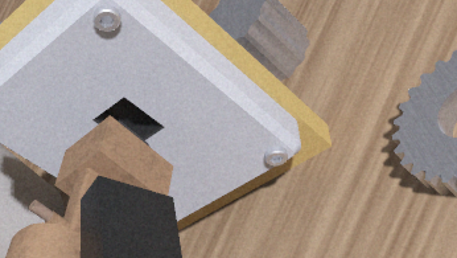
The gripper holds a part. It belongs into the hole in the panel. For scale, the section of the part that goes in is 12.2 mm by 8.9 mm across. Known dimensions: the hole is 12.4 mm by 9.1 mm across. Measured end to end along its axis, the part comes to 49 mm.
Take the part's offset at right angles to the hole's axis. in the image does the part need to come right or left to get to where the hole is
right

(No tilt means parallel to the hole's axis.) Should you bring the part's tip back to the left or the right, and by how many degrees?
The left, 10°

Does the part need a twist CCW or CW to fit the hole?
It needs a 4° twist CW.

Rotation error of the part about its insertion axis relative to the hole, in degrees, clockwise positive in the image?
-4

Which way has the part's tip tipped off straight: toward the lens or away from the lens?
Away from the lens, by 5°.

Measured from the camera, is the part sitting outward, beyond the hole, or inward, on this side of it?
Inward

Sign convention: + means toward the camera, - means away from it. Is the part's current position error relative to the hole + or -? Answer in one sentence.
The error is +.
